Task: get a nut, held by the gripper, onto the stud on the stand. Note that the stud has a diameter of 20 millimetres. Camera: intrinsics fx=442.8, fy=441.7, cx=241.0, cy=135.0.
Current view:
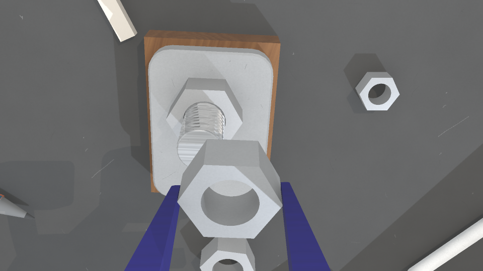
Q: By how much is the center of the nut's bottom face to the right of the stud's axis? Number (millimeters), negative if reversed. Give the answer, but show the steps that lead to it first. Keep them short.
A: Leading end at (231, 175), stud at (199, 150)
Gap along the axis ≈ 19.2 mm
Pushed straight on, it lands at (231, 151)
Its miss has a component of 32.4 px to the right
Scale that way ≈ 2.38 px/mm
Offset = 32.4 / 2.38 = 13.6 mm
Final answer: 13.6
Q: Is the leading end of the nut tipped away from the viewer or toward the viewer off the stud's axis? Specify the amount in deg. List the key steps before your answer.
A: If it were straight, the nut would be seen about 31° from end-on
It's seen about 36° from end-on
Its back end leans 36 - 31 = 5° away from the viewer, so its leading end points toward the viewer
Final answer: toward, 5 degrees
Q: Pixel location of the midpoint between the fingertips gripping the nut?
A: (230, 187)
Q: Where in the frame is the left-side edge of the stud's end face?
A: (177, 148)
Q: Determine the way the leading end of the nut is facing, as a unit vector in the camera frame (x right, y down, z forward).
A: [0.00, -0.51, 0.86]
